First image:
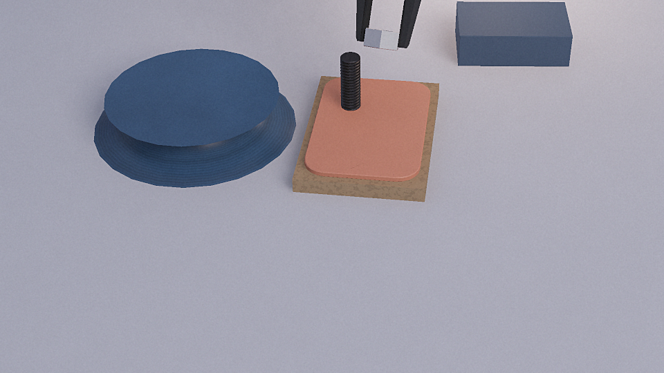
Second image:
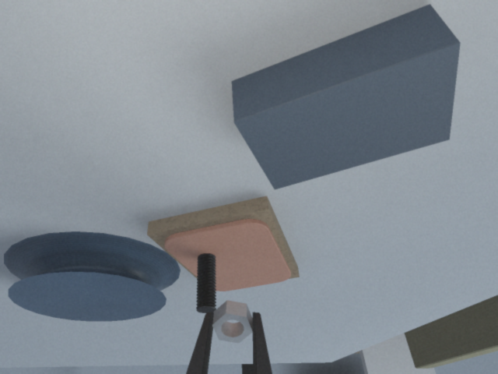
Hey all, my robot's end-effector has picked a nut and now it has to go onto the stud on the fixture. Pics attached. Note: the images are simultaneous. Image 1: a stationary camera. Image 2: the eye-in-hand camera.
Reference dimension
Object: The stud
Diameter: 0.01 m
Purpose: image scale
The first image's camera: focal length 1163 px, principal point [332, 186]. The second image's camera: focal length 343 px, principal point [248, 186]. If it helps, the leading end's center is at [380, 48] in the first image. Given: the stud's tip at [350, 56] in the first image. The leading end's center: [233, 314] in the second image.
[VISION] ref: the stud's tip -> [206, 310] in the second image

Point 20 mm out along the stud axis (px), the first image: [349, 20]
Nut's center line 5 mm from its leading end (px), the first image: [382, 37]
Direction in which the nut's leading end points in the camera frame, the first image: [-0.14, 0.98, 0.16]
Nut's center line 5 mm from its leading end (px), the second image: [232, 322]
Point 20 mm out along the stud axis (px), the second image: [205, 355]
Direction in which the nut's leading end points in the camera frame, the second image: [0.00, -0.40, 0.92]
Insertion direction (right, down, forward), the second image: [-0.07, -0.80, 0.59]
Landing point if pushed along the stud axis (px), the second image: [232, 304]
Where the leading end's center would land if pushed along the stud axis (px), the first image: [380, 56]
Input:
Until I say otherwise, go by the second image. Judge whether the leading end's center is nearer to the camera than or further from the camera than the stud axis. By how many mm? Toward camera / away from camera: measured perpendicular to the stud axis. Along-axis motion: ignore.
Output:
Nearer, 7 mm
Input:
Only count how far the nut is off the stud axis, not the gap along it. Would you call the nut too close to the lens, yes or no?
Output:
Yes
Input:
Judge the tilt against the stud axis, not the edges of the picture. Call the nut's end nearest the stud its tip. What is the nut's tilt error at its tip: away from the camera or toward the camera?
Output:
The tip is off by 29.9° away from the camera.
